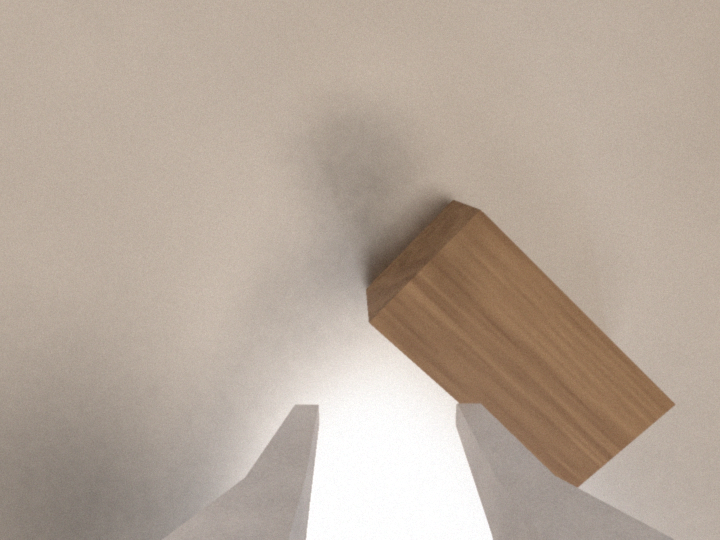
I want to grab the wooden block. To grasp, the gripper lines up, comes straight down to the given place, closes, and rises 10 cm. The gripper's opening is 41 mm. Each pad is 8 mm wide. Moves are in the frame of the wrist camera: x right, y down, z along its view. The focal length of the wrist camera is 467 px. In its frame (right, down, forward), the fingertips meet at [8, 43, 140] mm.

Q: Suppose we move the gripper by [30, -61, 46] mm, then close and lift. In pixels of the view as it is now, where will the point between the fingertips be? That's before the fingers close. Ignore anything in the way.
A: [456, 224]

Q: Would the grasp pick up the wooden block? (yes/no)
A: no

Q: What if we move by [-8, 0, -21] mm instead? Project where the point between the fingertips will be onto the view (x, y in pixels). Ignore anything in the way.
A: [360, 439]

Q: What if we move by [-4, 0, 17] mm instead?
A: [372, 397]
